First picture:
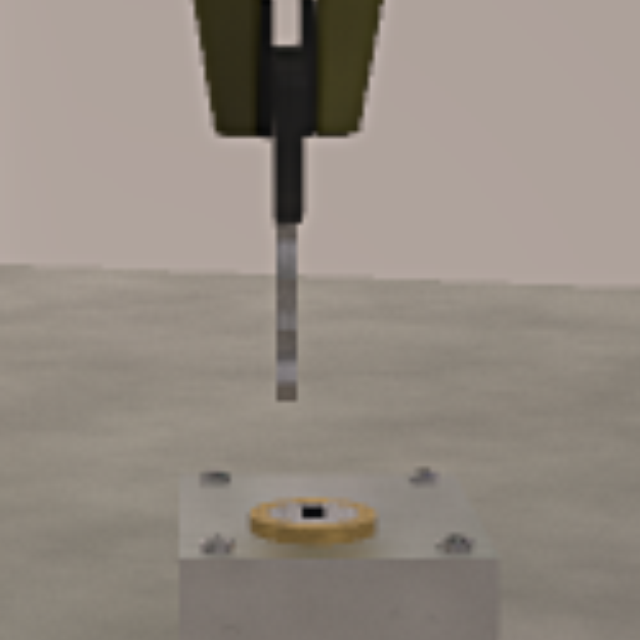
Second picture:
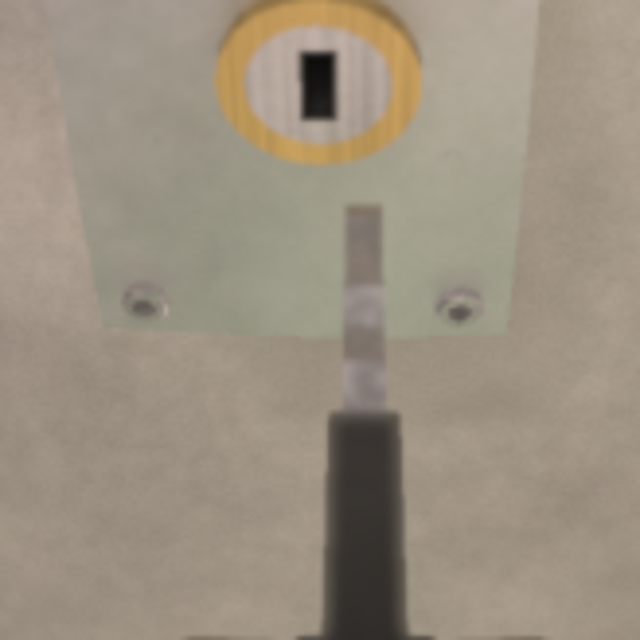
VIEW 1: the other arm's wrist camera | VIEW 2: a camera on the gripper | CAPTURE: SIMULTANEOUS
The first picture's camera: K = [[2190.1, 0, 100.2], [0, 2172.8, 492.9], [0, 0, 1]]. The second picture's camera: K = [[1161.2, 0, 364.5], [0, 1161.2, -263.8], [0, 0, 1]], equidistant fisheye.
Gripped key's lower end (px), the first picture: (285, 399)
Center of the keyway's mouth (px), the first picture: (313, 512)
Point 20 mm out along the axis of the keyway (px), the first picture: (314, 379)
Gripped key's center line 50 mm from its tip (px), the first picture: (286, 49)
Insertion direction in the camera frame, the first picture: [0.01, 0.97, 0.23]
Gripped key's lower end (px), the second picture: (363, 214)
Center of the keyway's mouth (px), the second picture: (318, 86)
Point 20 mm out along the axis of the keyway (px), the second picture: (309, 239)
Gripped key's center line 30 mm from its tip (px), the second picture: (364, 541)
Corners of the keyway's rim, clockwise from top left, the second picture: (298, 50), (336, 51), (337, 121), (300, 120)
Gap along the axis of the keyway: 17.0 mm
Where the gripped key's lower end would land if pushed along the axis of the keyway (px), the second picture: (363, 87)
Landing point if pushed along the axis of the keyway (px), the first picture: (285, 512)

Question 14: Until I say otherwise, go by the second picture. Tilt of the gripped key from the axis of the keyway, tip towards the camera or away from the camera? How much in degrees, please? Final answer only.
0°

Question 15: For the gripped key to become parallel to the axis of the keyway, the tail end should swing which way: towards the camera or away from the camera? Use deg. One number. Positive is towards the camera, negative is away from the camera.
0

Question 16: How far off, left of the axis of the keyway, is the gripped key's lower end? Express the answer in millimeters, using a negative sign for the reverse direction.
-4.1

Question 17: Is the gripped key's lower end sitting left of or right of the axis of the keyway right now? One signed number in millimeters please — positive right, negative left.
4.1

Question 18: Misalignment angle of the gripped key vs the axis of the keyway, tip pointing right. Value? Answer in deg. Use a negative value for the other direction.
0

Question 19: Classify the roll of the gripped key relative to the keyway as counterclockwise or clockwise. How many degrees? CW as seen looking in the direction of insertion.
0°
